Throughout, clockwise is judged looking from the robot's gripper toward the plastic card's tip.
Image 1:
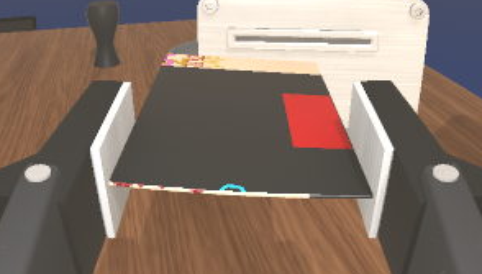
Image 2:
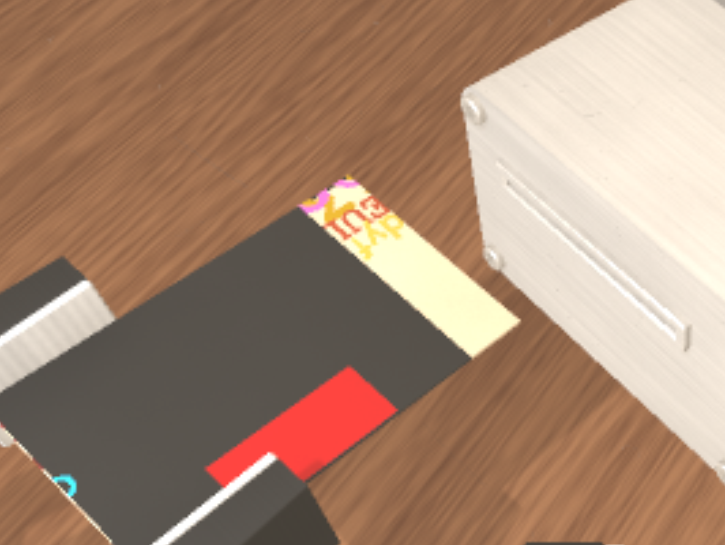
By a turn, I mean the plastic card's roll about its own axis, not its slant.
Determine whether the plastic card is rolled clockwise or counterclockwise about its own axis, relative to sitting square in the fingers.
clockwise
